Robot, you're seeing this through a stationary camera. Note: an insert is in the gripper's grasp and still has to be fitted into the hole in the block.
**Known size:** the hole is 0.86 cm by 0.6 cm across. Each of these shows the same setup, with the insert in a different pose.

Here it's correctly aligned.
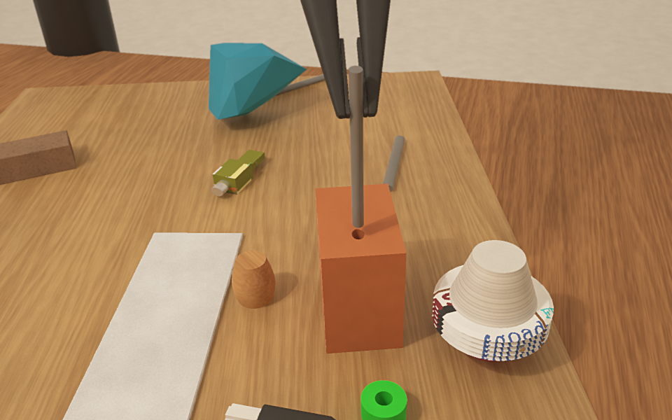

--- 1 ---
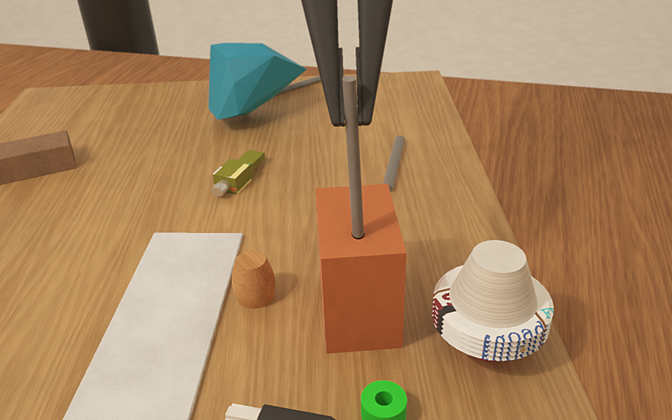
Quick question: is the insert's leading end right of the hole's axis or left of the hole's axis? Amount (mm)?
0 mm
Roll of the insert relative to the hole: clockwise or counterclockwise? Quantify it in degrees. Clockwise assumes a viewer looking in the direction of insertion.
0.3 degrees counterclockwise

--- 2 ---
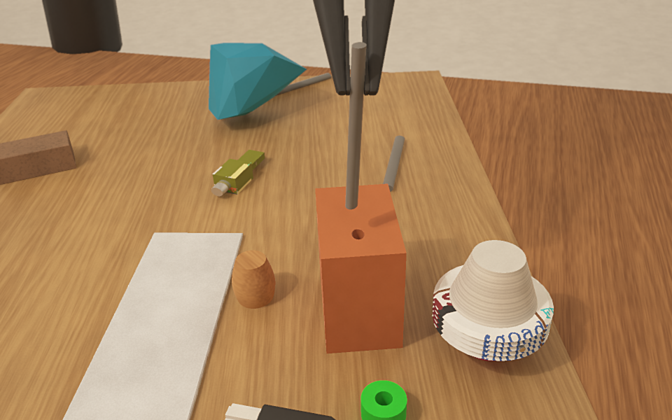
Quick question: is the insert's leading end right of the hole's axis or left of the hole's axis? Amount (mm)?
3 mm left
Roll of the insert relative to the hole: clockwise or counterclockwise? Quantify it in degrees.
21.6 degrees clockwise
